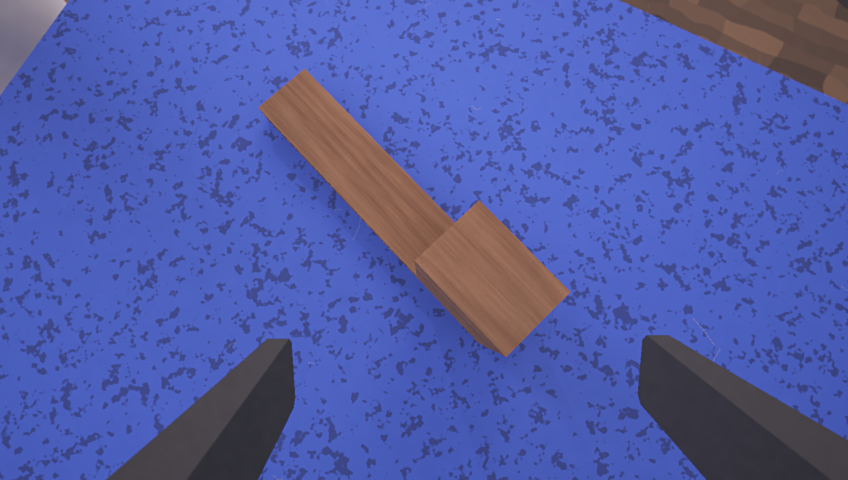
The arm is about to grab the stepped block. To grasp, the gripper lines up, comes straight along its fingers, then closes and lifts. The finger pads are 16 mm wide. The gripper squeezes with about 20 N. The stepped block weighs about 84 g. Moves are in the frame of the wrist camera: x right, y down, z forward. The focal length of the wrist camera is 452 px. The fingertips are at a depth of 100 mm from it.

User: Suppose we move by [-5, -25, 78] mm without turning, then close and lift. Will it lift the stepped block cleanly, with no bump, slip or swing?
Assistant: No.

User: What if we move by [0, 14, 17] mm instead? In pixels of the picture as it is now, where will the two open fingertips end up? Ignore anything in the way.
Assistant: [312, 403] and [608, 400]
